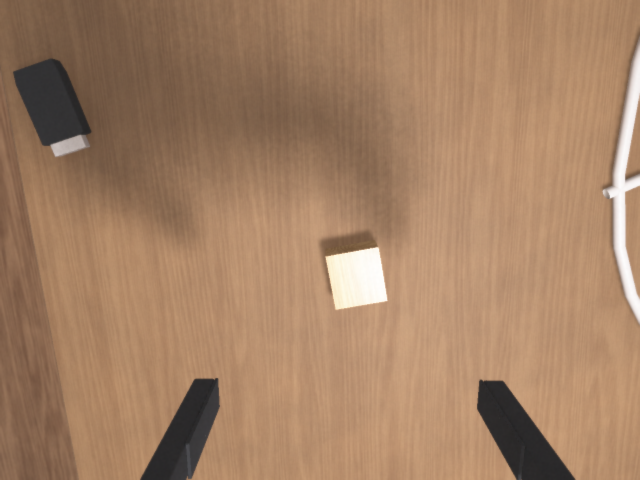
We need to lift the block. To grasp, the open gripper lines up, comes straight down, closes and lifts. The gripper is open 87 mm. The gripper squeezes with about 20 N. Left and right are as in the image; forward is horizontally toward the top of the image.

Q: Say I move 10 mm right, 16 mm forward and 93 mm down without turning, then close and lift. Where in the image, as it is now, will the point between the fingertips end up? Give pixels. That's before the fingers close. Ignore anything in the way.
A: (358, 268)

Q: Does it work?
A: Yes.
